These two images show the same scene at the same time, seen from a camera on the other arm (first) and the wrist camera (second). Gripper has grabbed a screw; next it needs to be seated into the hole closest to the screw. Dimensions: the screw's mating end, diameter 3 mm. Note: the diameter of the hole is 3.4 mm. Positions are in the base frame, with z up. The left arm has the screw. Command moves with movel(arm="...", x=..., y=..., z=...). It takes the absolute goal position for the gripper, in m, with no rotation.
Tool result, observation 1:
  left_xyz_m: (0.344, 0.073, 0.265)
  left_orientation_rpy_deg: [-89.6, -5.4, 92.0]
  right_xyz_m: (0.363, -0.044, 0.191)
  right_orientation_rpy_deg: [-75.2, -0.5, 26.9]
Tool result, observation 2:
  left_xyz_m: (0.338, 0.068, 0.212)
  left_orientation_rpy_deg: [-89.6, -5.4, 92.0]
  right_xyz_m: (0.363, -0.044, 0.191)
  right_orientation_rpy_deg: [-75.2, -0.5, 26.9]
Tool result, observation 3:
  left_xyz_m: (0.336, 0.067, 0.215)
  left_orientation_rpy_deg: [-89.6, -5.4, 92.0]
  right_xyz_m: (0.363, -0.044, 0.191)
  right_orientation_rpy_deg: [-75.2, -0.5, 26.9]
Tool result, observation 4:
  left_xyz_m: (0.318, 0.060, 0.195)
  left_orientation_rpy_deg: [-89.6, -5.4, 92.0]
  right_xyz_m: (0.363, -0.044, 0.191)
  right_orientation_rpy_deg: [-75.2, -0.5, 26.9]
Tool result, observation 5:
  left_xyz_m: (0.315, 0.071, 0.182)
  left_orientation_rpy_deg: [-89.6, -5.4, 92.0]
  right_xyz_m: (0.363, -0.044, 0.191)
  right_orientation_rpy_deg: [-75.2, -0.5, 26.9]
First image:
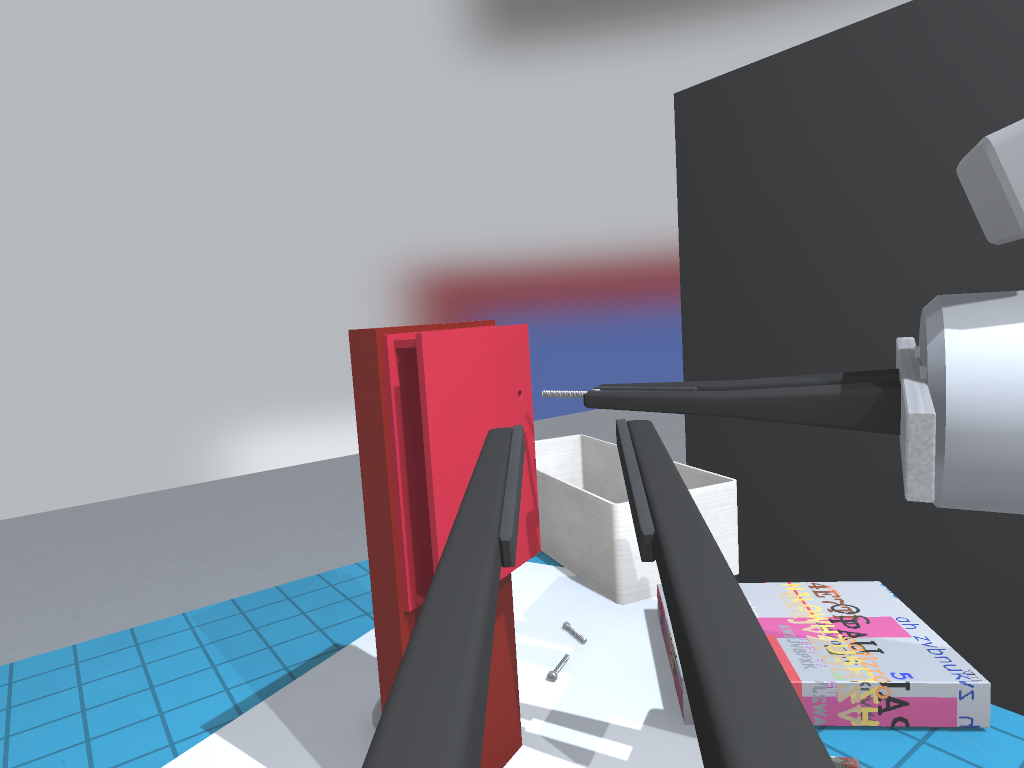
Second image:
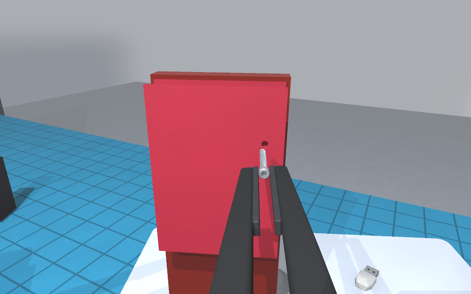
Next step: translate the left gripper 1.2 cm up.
movel(arm="left", x=0.315, y=0.071, z=0.194)

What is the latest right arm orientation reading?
[-75.2, -0.5, 26.9]
